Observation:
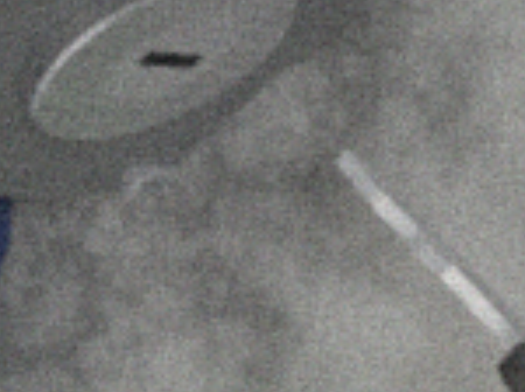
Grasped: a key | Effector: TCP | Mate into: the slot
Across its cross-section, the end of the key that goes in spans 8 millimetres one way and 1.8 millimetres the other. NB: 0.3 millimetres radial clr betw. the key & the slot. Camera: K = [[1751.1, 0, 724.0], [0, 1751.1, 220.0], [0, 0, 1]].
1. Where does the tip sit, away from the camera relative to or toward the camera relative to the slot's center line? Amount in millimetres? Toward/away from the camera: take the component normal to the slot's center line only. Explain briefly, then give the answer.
Tip at [345, 157], slot at [171, 59]
Gap along the axis ≈ 11.2 mm
Pushed straight in, it lands at [295, 75]
Its miss has a component of 74.3 px away from the camera
Scale that way ≈ 3.73 px/mm
Offset = 74.3 / 3.73 = 19.9 mm
=> 19.9 mm away

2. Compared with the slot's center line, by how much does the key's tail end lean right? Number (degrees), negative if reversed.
+10

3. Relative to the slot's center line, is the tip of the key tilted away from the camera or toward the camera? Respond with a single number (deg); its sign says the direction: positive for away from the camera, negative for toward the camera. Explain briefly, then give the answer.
If it were straight, the key would be seen about 71° from end-on
It's seen about 66° from end-on
Its tail end leans 71 - 66 = 5° toward the camera, so its tip points away from the camera
=> +5

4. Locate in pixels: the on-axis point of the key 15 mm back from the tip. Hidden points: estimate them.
[433, 250]

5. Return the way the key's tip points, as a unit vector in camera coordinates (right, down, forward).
[-0.69, -0.69, 0.24]

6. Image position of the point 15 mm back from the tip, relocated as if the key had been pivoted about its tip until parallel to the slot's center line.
[414, 269]
